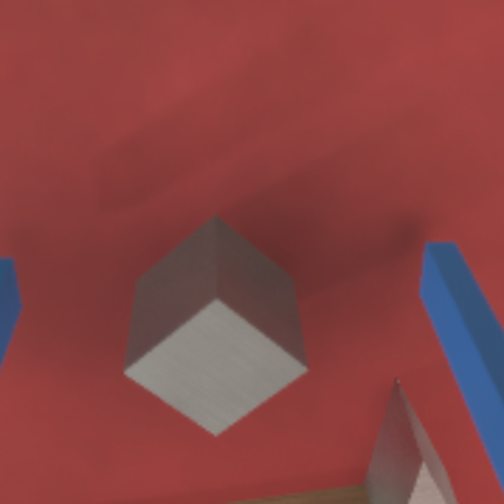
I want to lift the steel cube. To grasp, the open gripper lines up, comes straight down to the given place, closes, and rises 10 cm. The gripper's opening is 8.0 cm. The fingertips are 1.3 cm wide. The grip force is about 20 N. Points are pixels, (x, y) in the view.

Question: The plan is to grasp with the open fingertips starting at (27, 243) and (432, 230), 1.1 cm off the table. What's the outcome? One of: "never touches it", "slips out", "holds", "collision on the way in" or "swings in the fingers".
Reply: slips out
